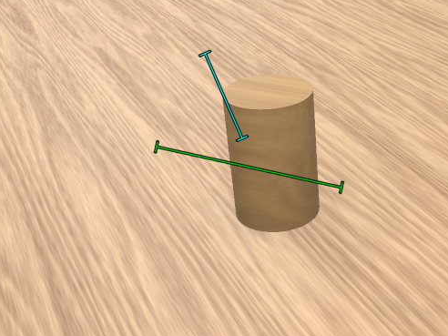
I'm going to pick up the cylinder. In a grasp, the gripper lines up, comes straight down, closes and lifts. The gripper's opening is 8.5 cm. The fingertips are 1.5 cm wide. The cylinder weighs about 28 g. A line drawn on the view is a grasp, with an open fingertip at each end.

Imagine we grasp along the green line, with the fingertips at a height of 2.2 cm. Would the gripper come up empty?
No
